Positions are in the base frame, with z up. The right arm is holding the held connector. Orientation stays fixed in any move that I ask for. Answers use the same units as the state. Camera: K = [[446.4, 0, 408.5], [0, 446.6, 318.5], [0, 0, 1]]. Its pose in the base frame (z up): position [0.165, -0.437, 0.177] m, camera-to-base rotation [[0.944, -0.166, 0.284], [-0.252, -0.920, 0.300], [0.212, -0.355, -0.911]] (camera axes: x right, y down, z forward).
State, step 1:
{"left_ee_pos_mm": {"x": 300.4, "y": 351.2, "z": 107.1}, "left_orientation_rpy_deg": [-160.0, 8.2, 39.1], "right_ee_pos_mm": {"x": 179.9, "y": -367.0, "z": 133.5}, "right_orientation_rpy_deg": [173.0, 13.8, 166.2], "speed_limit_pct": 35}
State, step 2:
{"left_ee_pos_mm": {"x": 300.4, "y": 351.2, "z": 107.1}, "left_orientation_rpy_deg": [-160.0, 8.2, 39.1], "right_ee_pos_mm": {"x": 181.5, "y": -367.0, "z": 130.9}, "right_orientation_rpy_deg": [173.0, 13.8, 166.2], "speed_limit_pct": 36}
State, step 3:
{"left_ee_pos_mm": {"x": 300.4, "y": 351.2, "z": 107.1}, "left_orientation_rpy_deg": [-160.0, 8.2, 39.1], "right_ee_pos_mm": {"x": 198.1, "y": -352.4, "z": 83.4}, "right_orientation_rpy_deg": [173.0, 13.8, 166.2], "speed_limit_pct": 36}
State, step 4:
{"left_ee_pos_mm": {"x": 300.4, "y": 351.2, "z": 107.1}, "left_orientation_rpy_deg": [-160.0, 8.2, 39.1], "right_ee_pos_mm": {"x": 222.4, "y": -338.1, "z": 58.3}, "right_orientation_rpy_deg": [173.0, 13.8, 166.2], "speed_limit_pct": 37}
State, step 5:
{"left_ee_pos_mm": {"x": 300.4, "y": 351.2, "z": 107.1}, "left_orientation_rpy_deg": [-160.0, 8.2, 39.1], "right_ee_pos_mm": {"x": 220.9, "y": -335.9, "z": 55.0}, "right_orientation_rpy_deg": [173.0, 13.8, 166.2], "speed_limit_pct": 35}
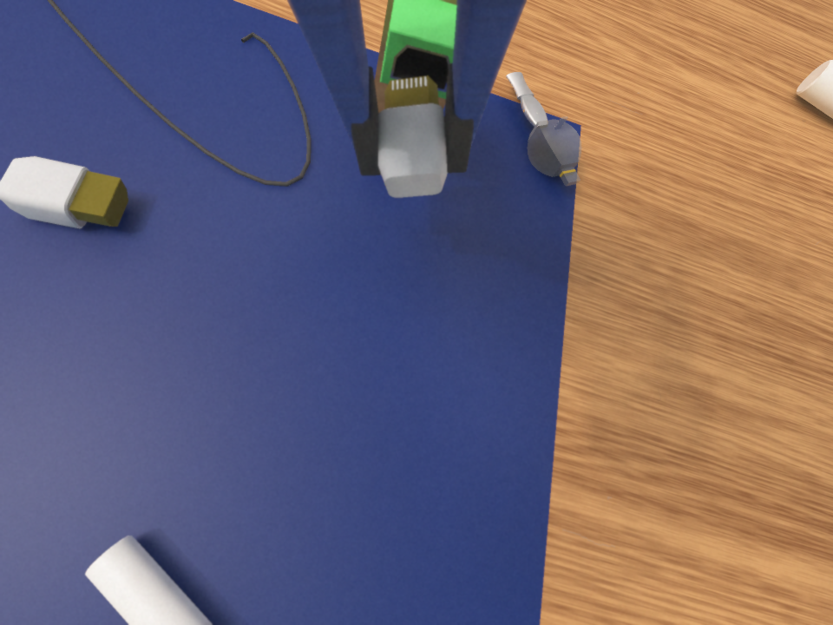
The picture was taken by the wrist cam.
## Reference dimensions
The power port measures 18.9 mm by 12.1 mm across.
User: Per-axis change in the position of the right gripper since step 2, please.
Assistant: {"x": 39.4, "y": 31.1, "z": -75.9}
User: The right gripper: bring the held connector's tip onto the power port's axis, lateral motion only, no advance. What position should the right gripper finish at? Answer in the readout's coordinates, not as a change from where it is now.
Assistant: {"x": 223.3, "y": -336.8, "z": 59.1}
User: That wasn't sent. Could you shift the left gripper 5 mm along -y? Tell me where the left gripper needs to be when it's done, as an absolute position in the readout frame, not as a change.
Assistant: {"x": 300.4, "y": 346.2, "z": 107.1}
